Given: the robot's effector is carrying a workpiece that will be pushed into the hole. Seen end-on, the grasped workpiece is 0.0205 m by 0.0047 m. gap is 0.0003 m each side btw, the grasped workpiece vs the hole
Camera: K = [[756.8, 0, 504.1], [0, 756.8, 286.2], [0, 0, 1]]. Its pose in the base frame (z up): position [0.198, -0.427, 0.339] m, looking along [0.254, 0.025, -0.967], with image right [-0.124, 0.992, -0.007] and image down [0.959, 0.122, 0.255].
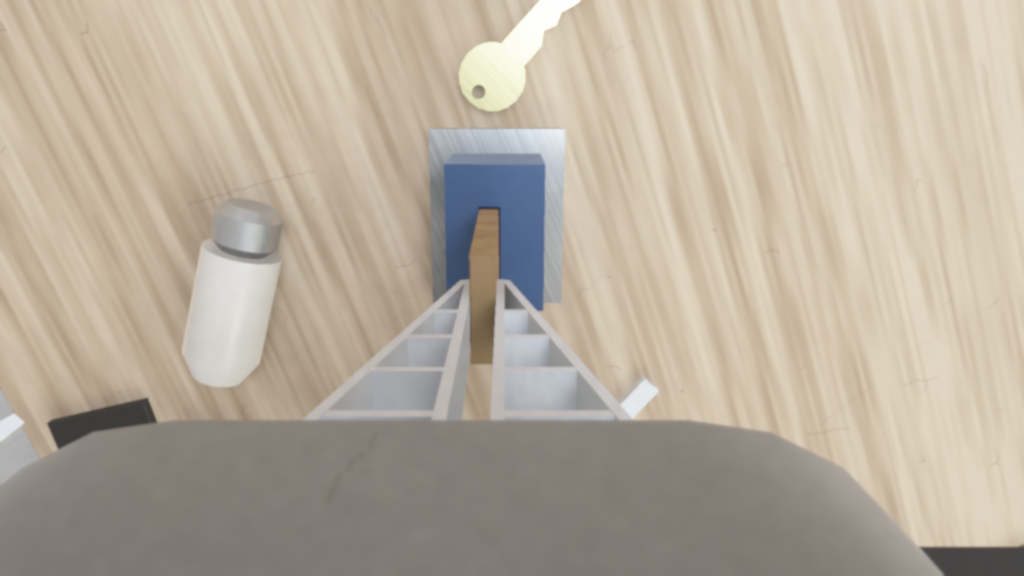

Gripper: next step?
It's lined up and straight, so slide it straight in.
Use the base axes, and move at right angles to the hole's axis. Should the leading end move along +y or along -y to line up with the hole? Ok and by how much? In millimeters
0.0 mm
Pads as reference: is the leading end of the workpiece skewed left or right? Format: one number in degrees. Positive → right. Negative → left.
0.1
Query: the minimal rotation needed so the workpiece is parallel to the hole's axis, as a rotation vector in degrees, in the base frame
[0, 0, 0]
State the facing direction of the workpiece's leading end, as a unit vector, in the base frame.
[0.00, -0.01, -1.00]
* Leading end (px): (489, 249)
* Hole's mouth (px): (489, 248)
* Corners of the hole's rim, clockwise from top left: (478, 207), (499, 207), (499, 288), (479, 288)
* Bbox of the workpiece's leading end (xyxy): [479, 209, 498, 289]
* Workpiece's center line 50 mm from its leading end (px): (483, 303)
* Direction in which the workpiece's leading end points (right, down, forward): [0.00, -0.25, 0.97]
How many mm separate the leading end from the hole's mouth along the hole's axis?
Hard to tell when looking along the axis: roughly 0 to 5 mm. A look from the side would help.
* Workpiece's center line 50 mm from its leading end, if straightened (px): (482, 304)
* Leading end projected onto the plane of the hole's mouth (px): (489, 247)
